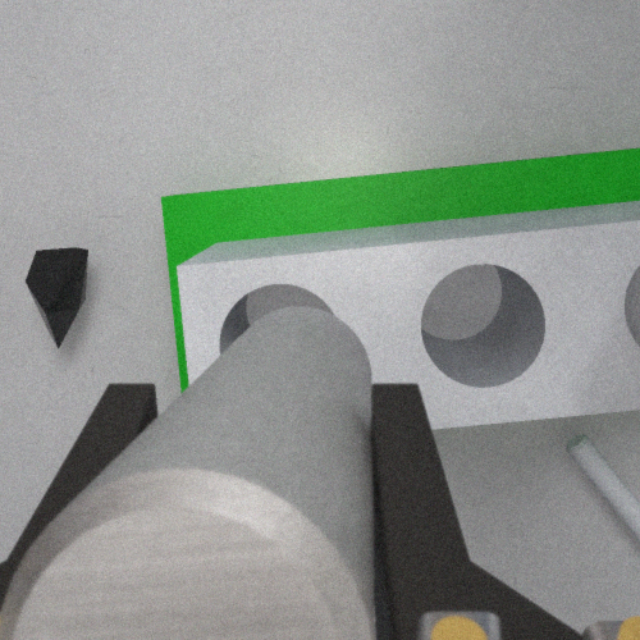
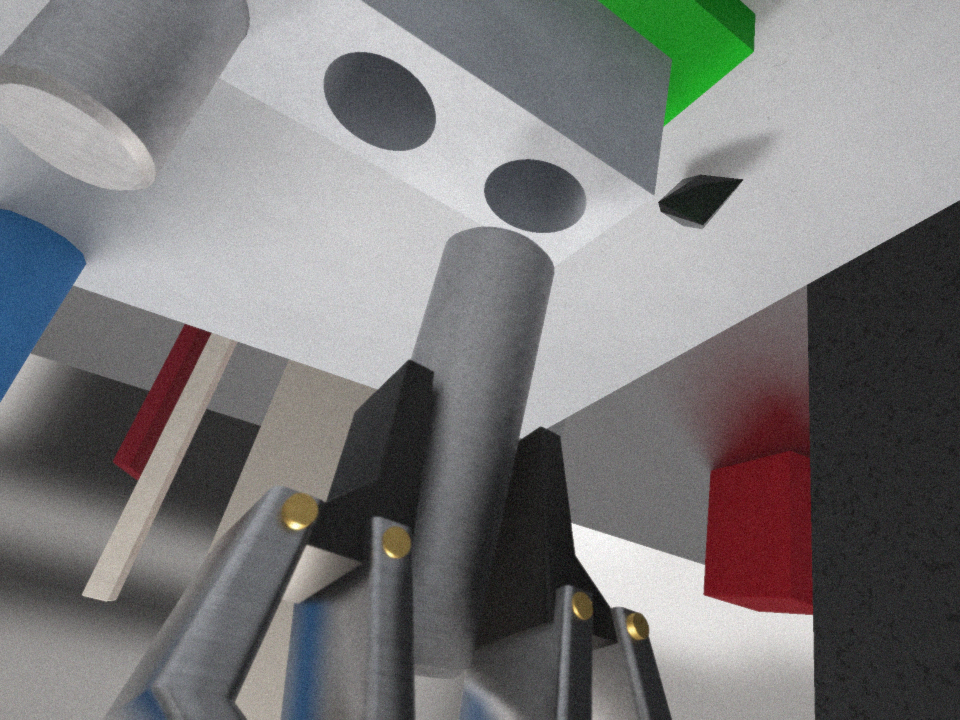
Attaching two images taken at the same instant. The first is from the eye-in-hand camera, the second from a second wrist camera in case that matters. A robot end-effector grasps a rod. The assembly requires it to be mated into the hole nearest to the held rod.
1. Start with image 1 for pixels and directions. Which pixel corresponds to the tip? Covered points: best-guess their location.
[300, 376]
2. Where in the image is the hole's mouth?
[281, 345]
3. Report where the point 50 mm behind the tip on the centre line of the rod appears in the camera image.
[262, 467]
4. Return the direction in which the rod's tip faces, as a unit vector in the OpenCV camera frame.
[0.05, 0.04, 1.00]
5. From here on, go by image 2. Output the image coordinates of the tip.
[500, 256]
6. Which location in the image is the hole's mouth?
[534, 199]
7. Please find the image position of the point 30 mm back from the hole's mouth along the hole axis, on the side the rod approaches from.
[511, 290]
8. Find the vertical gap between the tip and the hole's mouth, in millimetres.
23.1 mm
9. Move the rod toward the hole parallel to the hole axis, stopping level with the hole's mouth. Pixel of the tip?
[519, 186]
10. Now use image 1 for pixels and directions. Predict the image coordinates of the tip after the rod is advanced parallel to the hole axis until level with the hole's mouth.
[306, 347]
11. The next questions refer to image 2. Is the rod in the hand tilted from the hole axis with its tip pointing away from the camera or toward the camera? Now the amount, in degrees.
Toward, 4°
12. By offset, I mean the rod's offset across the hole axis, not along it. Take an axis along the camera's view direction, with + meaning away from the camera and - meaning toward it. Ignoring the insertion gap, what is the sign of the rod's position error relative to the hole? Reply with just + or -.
-
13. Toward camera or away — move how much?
3.2 mm away from the camera.
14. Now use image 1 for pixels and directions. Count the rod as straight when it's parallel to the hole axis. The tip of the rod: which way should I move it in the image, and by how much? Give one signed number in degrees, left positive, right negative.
2°
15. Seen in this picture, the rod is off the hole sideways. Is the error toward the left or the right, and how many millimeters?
Toward the right, 5.8 mm
